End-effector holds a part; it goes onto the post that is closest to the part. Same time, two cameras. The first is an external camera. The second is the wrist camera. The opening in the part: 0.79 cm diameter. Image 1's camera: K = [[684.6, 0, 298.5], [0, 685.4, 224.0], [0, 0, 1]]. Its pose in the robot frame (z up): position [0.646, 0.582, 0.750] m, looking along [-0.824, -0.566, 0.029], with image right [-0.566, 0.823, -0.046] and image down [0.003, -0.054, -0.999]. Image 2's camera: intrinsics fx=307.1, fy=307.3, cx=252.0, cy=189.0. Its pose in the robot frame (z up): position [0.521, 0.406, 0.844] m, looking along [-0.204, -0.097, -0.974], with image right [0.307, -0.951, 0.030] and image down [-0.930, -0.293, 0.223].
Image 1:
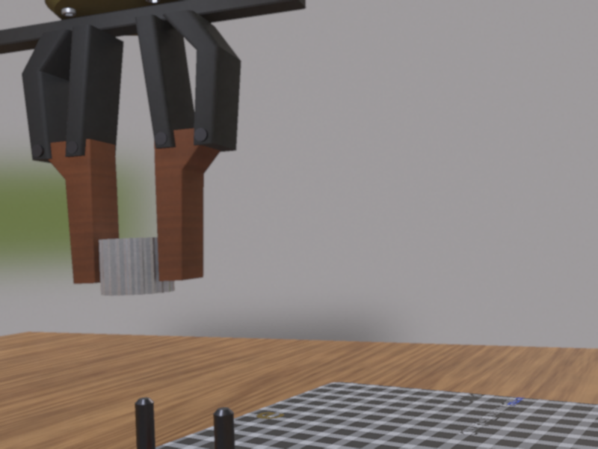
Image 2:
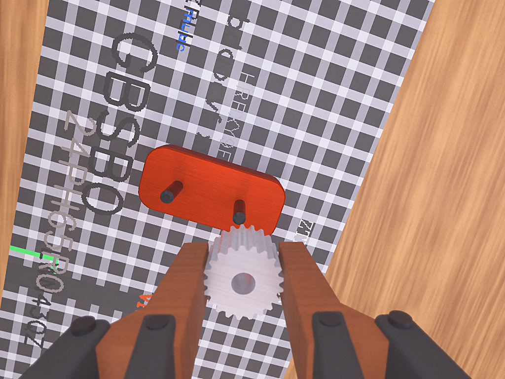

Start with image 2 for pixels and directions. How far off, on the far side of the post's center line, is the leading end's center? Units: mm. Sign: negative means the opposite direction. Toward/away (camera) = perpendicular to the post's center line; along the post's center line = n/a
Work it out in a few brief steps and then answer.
Image 2: leading end at (243, 256), post at (239, 219)
Image 1: leading end at (138, 292), post at (144, 398)
Let g be the gap along the axis, d the offset away from image 2's camera, and s the offset to the right in image 2
s ≈ 2.1 mm
In image 2 it looks 14.2 mm out along the axis: 0.32 g + 0.95 d - 0.02 s = 14.2
In image 1 it looks 37.7 mm out along the axis: 0.98 g + 0.17 d + 0.11 s = 37.7
Solving: g = 37.8 mm, d = 2.2 mm
Final answer: 2.2
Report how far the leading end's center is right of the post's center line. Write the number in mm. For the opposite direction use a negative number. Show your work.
Leading end at (243, 256), post at (239, 219)
Gap along the axis ≈ 37.9 mm
Pushed straight on, it lands at (243, 224)
Its miss has a component of 4.2 px right
Scale that way ≈ 1.98 px/mm
Offset = 4.2 / 1.98 = 2.1 mm
Final answer: 2.1
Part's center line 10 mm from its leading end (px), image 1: (137, 265)
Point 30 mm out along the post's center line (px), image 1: (140, 314)
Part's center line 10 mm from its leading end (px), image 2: (243, 269)
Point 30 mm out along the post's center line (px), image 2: (238, 242)
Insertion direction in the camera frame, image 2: [-0.03, -0.22, 0.97]
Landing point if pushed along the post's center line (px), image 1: (142, 396)
